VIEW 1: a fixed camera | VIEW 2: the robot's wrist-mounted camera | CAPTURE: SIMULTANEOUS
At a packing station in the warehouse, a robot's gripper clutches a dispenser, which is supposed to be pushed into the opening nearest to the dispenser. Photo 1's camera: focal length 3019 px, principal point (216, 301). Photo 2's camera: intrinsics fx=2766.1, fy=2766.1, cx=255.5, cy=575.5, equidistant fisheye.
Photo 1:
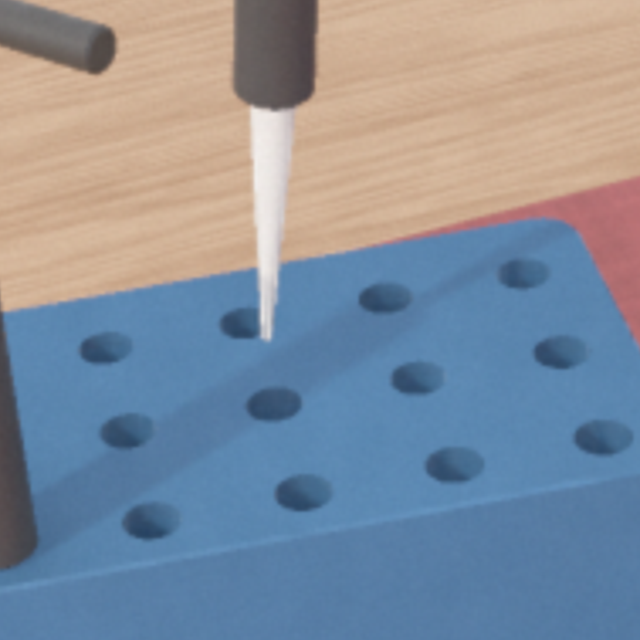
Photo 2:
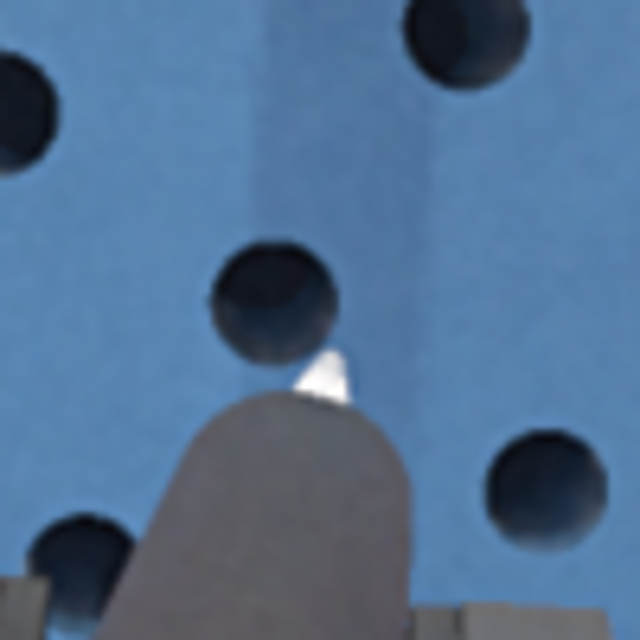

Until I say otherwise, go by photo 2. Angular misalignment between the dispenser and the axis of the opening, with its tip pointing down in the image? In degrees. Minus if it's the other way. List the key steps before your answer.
Tip at (330, 361)
50 mm back along its center line: (290, 514)
If it were straight, that would be at (376, 462)
The difference has a component of 52.2 px down in the image
At about 18.71 px/mm, that's 52.2 / 18.71 = 2.8 mm
Its back end leans asin(2.8 / 50) = 3° that way, so its tip points up in the image
Final answer: -3
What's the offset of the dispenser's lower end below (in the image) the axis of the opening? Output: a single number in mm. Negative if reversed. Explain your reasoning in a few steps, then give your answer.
Tip at (330, 361), opening at (274, 303)
Gap along the axis ≈ 10.4 mm
Pushed straight in, it lands at (323, 346)
Its miss has a component of 43.5 px down in the image
Scale that way ≈ 13.4 px/mm
Offset = 43.5 / 13.4 = 3.2 mm
Final answer: 3.2
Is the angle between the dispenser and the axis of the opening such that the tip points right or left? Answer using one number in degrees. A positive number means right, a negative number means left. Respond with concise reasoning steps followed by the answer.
Tip at (330, 361)
50 mm back along its center line: (290, 514)
If it were straight, that would be at (376, 462)
The difference has a component of 85.3 px left
At about 18.91 px/mm, that's 85.3 / 18.91 = 4.5 mm
Its back end leans asin(4.5 / 50) = 5° that way, so its tip points right
Final answer: 5
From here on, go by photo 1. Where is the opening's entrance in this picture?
(274, 404)
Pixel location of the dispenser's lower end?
(266, 337)
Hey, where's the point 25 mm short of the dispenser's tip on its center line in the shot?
(270, 213)
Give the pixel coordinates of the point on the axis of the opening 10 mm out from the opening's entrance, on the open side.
(269, 355)
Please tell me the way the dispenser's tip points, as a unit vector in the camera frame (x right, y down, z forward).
[-0.01, 0.81, 0.58]
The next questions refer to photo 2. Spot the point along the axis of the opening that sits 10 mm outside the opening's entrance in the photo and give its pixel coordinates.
(278, 315)
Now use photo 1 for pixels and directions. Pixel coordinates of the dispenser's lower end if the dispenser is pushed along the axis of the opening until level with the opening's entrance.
(271, 387)
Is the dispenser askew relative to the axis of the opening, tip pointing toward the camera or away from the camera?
Away
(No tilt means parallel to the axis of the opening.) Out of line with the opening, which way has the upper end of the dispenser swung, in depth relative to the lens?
Toward the lens
